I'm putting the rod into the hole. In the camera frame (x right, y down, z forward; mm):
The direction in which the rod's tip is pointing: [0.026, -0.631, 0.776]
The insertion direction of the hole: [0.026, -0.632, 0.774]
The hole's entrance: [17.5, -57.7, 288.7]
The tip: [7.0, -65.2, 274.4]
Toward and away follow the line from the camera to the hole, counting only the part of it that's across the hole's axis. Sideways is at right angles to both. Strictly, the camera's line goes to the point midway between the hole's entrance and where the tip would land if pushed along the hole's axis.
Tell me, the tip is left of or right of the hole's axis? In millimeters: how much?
Left, 9.7 mm

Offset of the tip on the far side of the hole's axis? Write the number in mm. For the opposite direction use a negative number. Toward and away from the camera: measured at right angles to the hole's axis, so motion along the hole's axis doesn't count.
-15.3

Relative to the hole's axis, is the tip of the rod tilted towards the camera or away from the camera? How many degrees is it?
0 deg

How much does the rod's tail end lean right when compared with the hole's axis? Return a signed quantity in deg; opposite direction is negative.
0
